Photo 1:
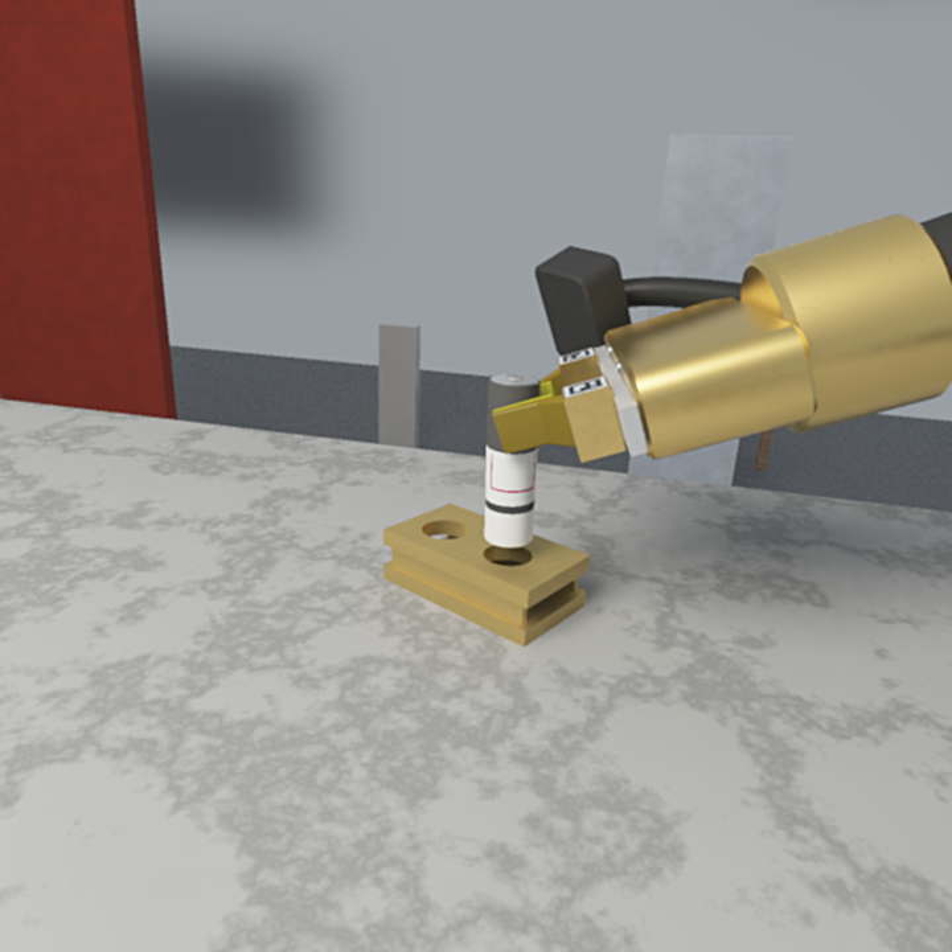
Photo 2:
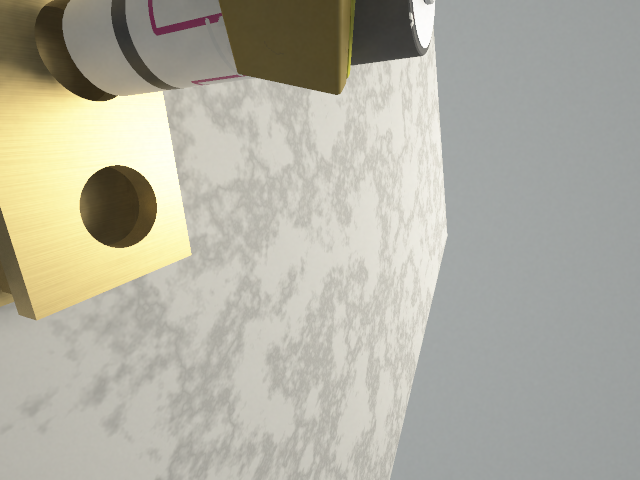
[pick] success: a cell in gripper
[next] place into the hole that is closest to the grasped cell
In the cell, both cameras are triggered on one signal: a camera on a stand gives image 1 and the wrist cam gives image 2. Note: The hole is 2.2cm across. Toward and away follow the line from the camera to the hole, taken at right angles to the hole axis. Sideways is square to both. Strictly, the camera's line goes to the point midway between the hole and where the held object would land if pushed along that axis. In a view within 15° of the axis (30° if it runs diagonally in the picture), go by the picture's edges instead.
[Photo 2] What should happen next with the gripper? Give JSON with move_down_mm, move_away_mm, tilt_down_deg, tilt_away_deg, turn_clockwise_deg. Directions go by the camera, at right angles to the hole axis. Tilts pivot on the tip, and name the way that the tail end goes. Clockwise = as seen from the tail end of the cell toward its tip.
{"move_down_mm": -0.1, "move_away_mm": 0.0, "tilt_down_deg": -1, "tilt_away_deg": -1, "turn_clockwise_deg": 0}
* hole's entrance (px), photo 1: x=507, y=554
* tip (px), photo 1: x=508, y=537
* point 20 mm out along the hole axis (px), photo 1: x=510, y=513
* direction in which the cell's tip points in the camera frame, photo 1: [-0.02, 0.93, 0.36]
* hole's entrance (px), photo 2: x=87, y=52
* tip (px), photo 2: x=110, y=46
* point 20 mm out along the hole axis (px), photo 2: x=143, y=37
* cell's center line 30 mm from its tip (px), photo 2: x=212, y=23
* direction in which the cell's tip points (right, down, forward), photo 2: [-0.90, -0.08, 0.43]
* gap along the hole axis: 8.6 mm
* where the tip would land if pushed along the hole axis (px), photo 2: x=87, y=52
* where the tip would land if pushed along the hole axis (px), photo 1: x=507, y=554

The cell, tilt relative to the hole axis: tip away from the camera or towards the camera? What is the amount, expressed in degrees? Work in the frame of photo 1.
away, 0.8°

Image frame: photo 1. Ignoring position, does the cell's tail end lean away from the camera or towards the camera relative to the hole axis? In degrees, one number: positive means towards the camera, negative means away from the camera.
+0.8
